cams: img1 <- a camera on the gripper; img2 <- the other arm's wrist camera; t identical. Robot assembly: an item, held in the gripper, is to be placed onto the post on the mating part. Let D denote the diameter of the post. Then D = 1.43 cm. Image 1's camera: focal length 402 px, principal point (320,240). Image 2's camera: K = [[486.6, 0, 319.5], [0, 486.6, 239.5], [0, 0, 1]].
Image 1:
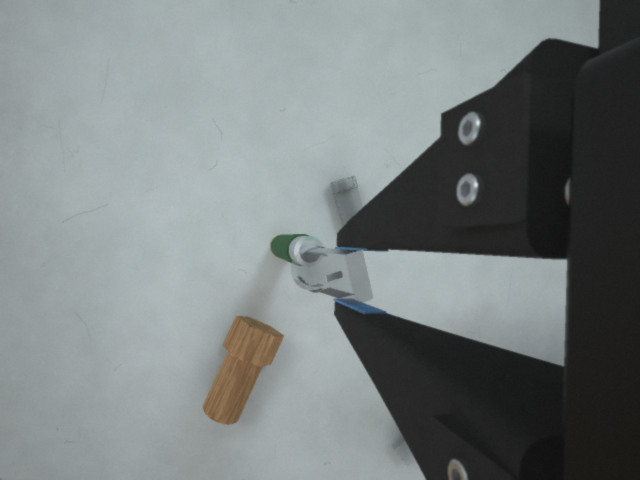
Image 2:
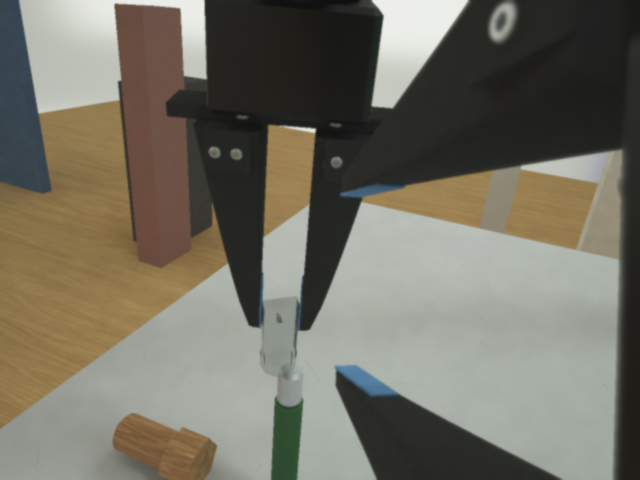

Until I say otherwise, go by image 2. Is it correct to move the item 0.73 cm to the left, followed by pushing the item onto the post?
No. That move goes the wrong way. Swing the item's rear end 11° away from the viewer, pivoting on its leading end. Shift the item 0.73 cm to the right. Then guide it straight on.
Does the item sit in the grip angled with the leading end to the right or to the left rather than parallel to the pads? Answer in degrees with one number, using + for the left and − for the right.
0
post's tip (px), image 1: (310,251)
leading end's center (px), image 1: (311,268)
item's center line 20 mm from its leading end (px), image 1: (330,271)
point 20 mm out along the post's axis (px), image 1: (319,253)
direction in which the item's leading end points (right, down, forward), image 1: [-0.39, 0.00, 0.92]
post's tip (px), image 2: (290,369)
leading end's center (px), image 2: (278,362)
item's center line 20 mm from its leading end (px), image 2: (279,336)
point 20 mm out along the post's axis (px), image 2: (292,339)
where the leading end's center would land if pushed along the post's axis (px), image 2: (277,368)
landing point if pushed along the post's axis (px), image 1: (309,267)
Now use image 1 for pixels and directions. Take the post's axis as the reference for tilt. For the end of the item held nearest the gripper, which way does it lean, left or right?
right
